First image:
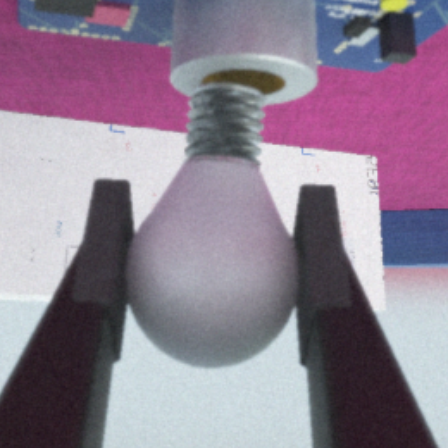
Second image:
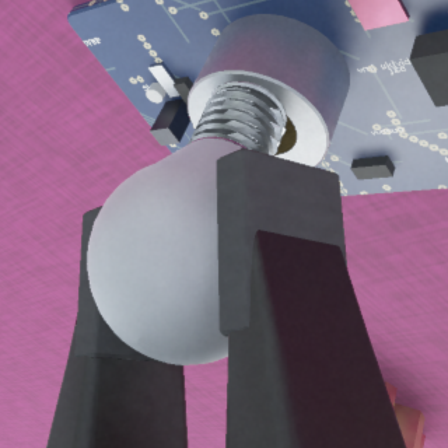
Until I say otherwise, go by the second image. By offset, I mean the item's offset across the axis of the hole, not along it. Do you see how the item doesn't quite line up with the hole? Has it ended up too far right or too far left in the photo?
It's ended up too far left.
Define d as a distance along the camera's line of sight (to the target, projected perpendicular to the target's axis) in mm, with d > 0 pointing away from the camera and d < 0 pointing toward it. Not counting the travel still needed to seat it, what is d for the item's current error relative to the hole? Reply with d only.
-4.3
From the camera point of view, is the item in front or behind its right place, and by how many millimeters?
In front, 4.3 mm
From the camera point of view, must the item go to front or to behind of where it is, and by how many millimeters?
To behind, 4.3 mm
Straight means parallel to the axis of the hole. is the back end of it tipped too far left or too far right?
right
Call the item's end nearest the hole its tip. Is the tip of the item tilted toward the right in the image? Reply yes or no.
no
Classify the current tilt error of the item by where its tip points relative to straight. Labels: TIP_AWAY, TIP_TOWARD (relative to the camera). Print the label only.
TIP_AWAY
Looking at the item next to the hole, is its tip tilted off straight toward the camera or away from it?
Its tip is tilted off away from the camera.
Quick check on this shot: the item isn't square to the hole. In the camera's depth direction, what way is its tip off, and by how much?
Away from the camera, 3.2°
